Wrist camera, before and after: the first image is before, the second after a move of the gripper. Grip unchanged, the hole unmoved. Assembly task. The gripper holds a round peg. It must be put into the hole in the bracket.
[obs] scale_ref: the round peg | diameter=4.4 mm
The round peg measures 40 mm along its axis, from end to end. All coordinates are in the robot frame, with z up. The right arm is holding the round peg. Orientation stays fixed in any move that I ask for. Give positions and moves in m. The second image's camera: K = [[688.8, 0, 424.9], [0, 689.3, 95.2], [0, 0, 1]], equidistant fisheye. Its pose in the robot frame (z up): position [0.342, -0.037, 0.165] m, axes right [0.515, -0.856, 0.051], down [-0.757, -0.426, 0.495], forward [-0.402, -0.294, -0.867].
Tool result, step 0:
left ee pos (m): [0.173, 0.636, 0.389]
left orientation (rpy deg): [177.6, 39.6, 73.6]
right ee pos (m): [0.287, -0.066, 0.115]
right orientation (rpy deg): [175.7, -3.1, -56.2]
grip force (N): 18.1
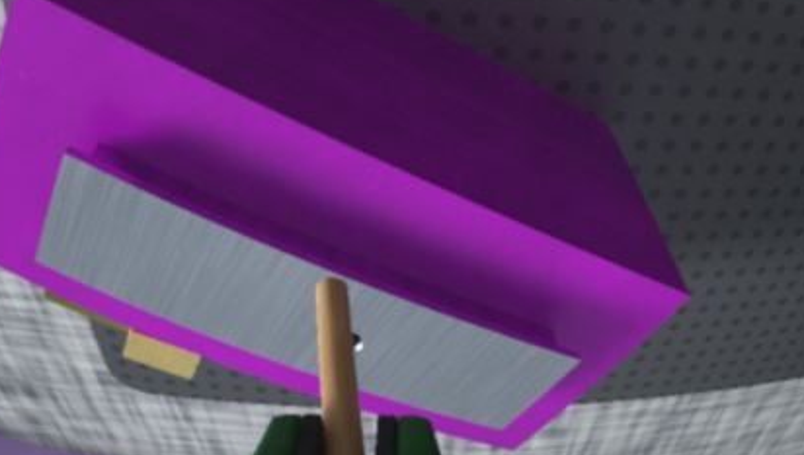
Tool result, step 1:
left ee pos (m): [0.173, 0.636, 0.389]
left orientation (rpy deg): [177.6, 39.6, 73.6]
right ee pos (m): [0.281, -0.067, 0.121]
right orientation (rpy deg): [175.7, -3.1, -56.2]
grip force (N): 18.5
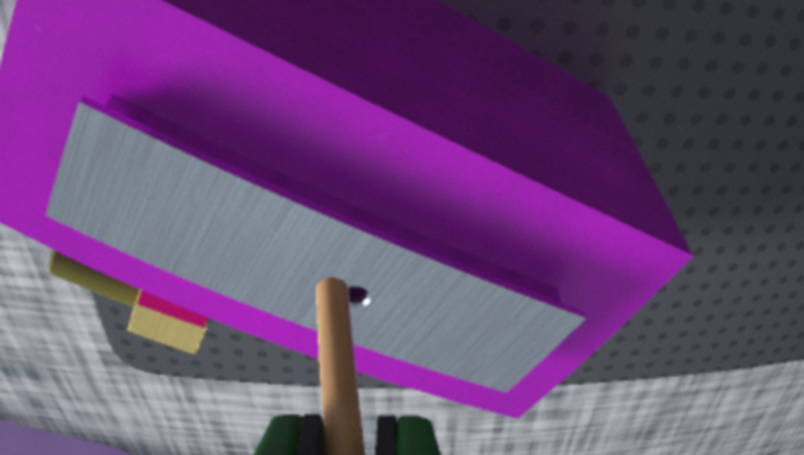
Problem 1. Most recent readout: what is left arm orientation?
[177.6, 39.6, 73.6]
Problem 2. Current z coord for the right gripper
0.121 m
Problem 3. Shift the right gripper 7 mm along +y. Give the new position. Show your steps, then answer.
Now at [0.281, -0.067, 0.121]
Move by [0.000, 0.007, 0.000]
x: 0.281 + 0.000 = 0.281
y: -0.067 + 0.007 = -0.060
z: 0.121 + 0.000 = 0.121
Final answer: [0.281, -0.060, 0.121]
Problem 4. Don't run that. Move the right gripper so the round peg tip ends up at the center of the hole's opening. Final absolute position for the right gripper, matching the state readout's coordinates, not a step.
[0.261, -0.080, 0.099]
